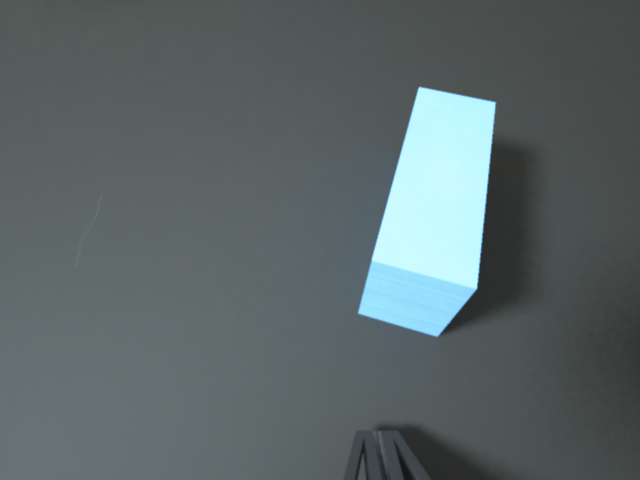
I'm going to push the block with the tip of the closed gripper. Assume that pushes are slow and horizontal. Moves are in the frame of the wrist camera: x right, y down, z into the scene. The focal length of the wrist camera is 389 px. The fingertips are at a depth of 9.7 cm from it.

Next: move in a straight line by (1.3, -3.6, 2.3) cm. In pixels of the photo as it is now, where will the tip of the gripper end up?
(408, 281)

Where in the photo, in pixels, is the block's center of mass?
(427, 206)

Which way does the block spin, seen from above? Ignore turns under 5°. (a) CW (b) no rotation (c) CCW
b

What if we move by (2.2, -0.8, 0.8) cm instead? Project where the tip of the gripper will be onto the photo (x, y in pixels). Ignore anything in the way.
(454, 391)
